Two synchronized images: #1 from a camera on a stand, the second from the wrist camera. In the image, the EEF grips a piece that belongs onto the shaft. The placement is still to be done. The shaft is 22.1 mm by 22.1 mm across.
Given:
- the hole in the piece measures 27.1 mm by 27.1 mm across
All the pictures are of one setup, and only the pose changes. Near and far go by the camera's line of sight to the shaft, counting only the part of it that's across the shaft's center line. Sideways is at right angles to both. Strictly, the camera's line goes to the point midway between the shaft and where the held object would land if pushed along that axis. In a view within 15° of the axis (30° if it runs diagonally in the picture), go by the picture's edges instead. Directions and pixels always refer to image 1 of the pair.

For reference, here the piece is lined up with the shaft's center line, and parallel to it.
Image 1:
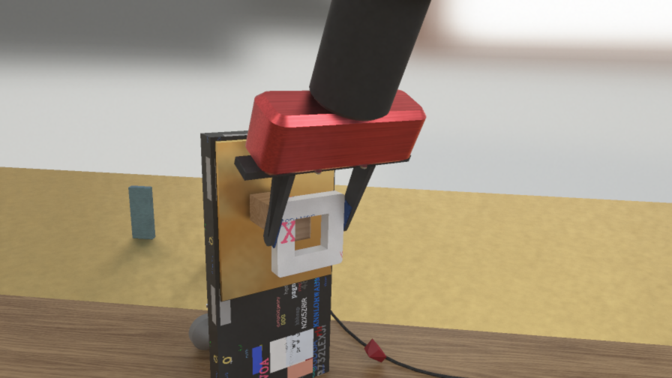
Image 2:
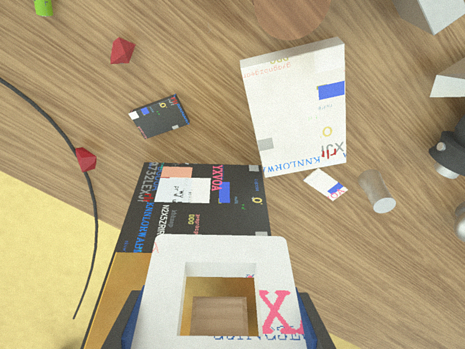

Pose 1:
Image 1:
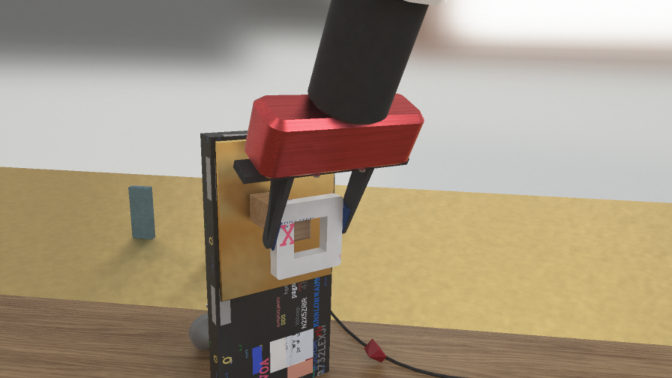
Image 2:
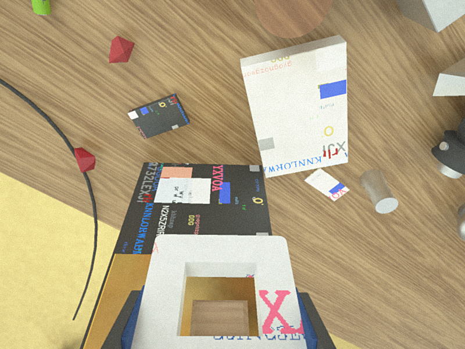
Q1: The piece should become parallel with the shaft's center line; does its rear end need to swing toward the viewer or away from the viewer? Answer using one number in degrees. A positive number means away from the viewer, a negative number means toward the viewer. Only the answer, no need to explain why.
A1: 0
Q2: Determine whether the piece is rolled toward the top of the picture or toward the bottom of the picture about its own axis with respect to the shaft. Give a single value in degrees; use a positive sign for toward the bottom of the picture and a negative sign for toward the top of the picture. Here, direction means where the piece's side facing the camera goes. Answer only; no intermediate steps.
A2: 0
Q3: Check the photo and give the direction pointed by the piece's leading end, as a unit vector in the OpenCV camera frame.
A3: [-0.56, -0.24, 0.79]

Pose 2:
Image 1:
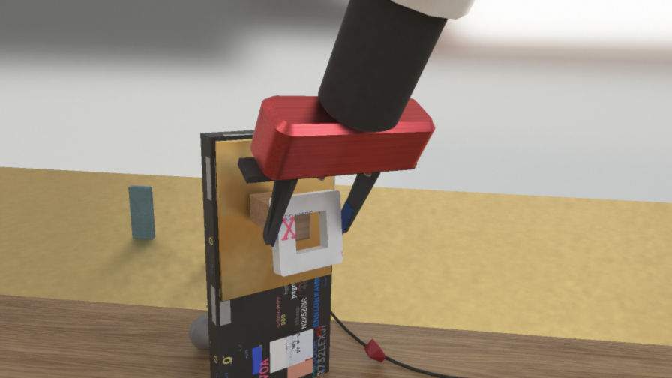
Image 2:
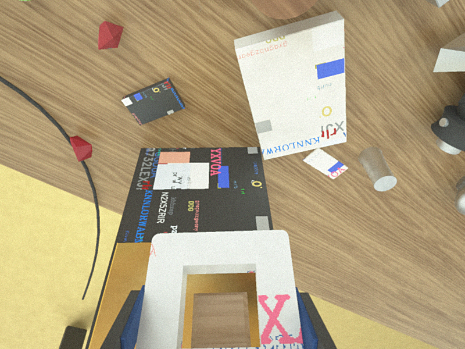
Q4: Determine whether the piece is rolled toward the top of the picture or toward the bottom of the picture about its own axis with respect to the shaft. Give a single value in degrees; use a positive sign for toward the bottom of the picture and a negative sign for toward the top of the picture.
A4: -1
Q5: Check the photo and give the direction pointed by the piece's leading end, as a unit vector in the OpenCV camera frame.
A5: [-0.61, -0.06, 0.79]

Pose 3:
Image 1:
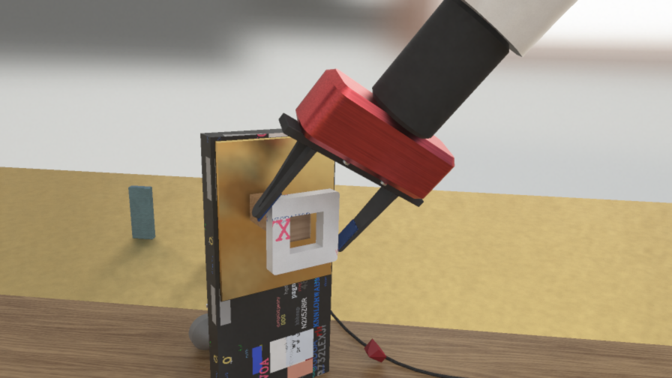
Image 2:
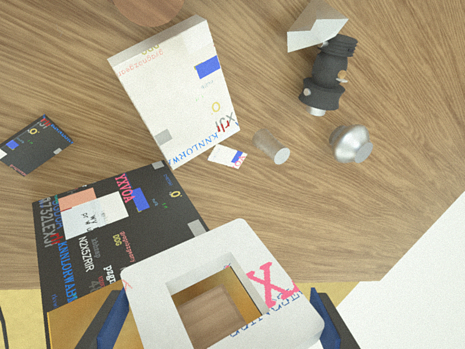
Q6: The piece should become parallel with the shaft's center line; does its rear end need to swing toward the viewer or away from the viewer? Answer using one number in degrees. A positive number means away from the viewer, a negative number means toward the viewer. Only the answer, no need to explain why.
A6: 0
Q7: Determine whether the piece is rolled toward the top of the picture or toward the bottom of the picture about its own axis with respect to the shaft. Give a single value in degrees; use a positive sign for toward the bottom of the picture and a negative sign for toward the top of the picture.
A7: 0
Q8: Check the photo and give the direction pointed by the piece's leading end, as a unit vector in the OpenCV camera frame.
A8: [-0.56, -0.24, 0.80]
